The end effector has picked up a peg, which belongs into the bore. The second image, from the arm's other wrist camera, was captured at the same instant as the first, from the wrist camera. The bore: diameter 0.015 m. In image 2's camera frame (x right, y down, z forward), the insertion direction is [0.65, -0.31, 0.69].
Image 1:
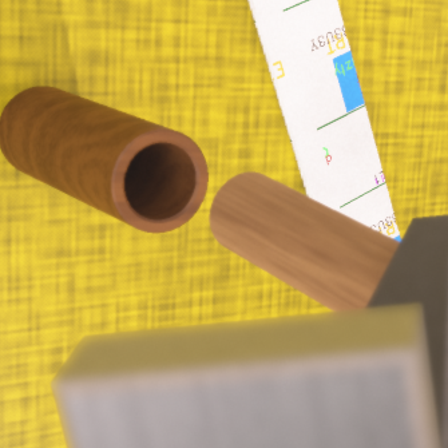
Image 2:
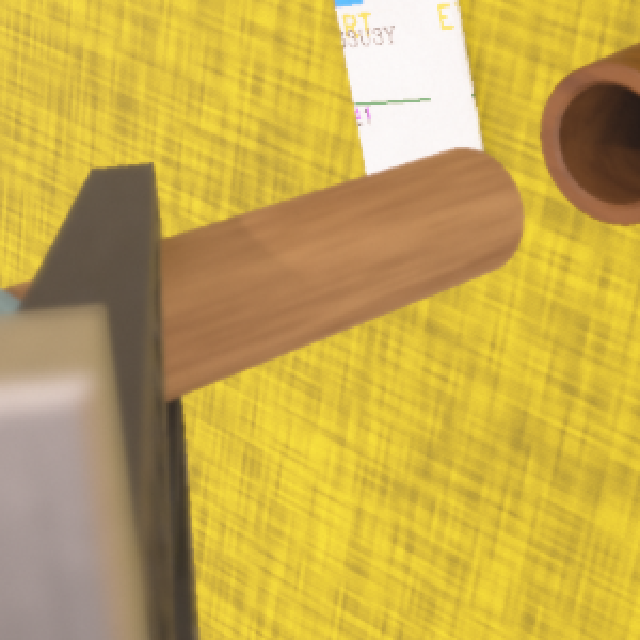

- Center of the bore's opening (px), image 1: [162, 182]
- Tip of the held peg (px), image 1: [245, 211]
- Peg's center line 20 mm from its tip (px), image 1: [310, 246]
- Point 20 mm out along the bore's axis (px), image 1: [215, 204]
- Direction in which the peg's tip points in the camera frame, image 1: [-0.66, -0.34, 0.67]
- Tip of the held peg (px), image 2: [468, 211]
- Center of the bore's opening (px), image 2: [610, 146]
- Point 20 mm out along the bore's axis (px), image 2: [520, 190]
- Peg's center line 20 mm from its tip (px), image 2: [360, 249]
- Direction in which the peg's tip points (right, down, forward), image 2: [0.66, -0.23, 0.72]
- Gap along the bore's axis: 28.5 mm
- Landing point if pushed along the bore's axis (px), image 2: [601, 146]
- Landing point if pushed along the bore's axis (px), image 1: [168, 179]

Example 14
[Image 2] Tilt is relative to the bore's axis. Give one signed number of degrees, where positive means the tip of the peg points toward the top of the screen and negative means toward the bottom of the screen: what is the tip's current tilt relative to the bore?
-4

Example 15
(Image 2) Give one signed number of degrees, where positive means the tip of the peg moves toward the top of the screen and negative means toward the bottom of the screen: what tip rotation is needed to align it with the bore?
4

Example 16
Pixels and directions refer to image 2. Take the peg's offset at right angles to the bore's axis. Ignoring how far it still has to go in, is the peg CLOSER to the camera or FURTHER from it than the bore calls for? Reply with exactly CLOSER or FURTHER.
FURTHER

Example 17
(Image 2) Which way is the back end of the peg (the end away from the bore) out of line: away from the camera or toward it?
Toward it

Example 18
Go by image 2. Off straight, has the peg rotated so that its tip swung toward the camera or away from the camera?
Away from the camera
